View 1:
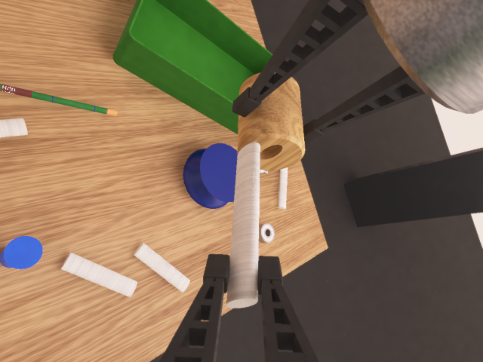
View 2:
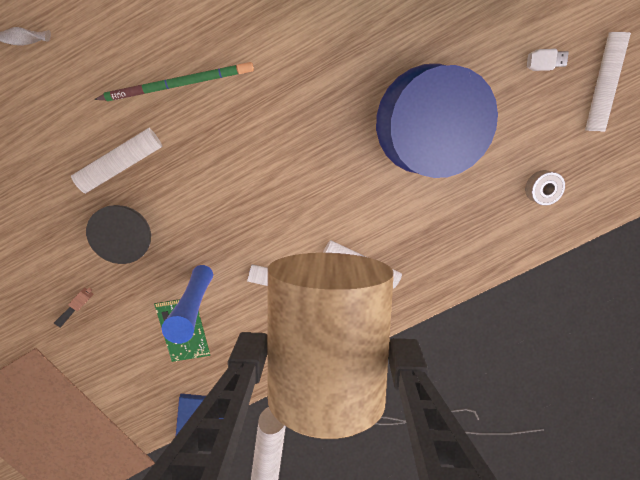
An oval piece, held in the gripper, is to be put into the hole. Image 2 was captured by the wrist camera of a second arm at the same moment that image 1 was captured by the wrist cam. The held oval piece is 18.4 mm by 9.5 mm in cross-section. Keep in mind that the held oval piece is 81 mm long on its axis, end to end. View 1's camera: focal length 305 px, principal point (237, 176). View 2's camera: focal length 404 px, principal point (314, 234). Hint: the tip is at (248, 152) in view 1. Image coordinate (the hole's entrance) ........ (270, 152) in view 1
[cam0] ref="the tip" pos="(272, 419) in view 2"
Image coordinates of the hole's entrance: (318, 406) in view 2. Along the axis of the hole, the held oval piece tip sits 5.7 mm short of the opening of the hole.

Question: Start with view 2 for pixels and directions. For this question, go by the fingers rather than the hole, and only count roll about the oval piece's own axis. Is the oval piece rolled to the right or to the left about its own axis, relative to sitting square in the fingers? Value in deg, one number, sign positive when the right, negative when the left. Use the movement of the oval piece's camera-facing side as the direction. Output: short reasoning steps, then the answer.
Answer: Across its tip, its midline runs from (259, 416) to (286, 421)
Square in the fingers, that would run from (262, 413) to (283, 424)
So it's rolled about 32° to the right
Final answer: 32
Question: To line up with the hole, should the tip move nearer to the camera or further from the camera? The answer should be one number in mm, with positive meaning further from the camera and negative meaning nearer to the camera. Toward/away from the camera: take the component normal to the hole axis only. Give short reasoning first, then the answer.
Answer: View 2: tip at (272, 419), hole at (318, 406)
View 1: tip at (248, 152), hole at (270, 152)
Let g be the gap along the axis, d the offset away from view 2's camera, and s the offset to the right in view 2
s ≈ -15.9 mm
In view 2 it looks 4.7 mm out along the axis: 0.82 g - 0.57 d - 0.04 s = 4.7
In view 1 it looks -0.7 mm out along the axis: 0.85 g + 0.38 d + 0.37 s = -0.7
Solving: g = 5.7 mm, d = 1.0 mm
Final answer: -1.0
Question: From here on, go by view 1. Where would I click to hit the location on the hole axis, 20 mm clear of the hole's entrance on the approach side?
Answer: (271, 182)
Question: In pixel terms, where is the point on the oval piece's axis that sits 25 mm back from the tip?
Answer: (246, 188)
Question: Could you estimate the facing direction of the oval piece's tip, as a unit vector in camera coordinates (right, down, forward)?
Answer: [0.06, -0.80, 0.60]
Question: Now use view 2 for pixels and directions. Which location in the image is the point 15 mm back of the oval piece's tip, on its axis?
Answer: (267, 459)
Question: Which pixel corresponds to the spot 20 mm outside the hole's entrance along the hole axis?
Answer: (317, 456)
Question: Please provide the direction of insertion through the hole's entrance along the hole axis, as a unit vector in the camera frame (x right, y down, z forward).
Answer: [0.02, -0.98, -0.21]
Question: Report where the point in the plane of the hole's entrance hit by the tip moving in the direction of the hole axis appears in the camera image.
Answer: (272, 404)
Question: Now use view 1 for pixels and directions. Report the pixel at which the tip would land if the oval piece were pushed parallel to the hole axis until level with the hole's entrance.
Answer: (248, 143)
